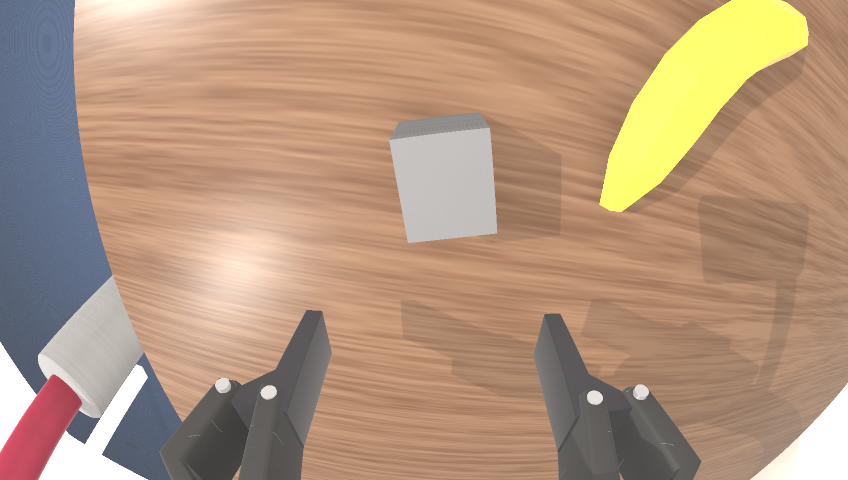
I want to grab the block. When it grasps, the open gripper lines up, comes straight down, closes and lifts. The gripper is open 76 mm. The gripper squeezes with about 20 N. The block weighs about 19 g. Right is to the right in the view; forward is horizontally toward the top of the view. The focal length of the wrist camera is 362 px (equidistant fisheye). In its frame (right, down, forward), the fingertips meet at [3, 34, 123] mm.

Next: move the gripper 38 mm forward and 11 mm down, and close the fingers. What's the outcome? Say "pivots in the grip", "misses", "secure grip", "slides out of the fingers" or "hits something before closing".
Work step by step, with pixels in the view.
Open fingertips: [319, 224] and [552, 227]
Their height above the table: 17 mm
Way in: clear.
The fingers overlap it by 9 mm from their tips.
Width at the pads: 26 mm
Once gripped, the pads press on it head-on.
Weight: about 19 g
Center of mass: [445, 173], 12 mm horizontally from the middle of where it's gripped
The pads can hold that.
Answer: secure grip

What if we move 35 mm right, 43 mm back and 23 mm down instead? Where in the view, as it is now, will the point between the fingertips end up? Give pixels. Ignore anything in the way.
[504, 366]

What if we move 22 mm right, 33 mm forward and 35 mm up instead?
[532, 342]
